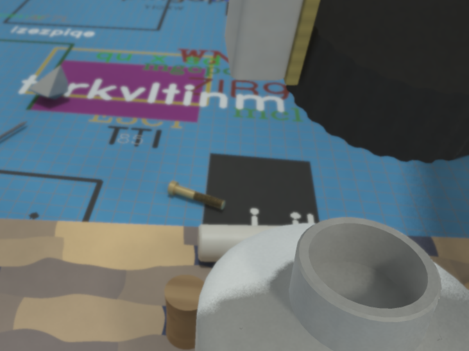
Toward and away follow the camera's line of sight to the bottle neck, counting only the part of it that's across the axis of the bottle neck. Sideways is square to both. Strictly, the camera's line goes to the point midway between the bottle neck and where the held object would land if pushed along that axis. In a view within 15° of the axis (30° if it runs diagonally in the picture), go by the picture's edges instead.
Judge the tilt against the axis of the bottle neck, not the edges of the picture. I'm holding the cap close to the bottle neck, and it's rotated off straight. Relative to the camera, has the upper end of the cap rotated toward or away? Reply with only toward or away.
toward
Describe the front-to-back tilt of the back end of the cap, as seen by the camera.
Leaning toward the camera
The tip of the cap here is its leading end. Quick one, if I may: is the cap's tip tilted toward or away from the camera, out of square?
Away
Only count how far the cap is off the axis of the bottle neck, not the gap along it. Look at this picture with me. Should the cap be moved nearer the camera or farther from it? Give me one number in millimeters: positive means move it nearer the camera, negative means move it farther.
-4.4 mm
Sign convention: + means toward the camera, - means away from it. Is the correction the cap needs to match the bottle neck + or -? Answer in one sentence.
The correction is -.
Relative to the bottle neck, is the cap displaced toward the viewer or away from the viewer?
Toward the viewer
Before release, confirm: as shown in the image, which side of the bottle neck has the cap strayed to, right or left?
Left
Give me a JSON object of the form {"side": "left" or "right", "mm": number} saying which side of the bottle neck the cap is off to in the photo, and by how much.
{"side": "left", "mm": 5.1}
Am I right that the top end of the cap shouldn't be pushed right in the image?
Yes
